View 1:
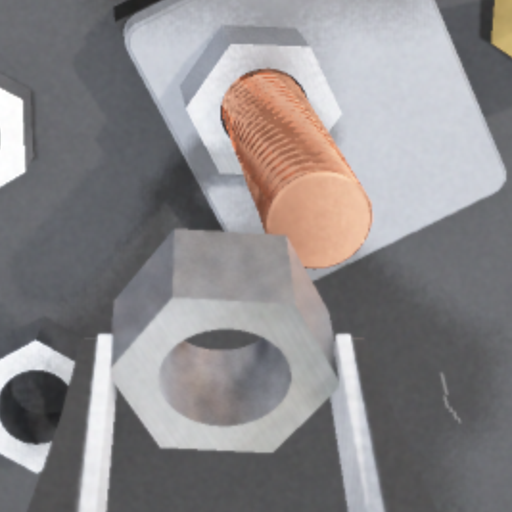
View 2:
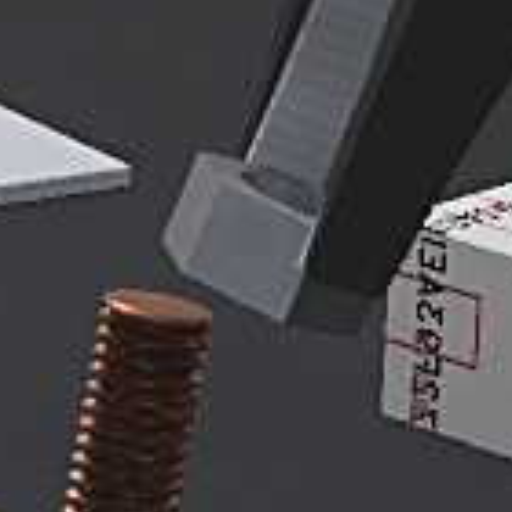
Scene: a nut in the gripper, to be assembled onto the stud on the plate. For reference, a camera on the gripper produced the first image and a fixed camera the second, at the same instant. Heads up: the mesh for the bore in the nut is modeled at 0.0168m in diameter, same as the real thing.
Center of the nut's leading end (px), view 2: [257, 290]
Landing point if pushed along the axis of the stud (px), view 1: [215, 280]
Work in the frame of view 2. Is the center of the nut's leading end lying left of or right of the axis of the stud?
Right
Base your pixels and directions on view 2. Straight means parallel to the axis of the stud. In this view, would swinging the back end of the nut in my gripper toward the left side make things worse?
No
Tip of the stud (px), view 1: [320, 222]
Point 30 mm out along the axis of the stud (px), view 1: [378, 337]
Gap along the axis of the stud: 7 mm
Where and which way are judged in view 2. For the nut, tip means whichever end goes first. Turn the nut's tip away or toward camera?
toward
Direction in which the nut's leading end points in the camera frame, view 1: [0.00, -0.48, 0.88]
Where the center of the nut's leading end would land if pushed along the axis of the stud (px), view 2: [249, 338]
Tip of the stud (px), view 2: [158, 303]
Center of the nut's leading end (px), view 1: [221, 305]
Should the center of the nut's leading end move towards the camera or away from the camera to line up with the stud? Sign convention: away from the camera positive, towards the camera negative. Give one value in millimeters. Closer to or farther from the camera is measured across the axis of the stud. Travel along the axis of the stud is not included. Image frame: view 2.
11
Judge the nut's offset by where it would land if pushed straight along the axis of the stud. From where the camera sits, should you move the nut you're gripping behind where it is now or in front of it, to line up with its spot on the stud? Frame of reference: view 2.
Behind
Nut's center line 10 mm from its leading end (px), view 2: [286, 222]
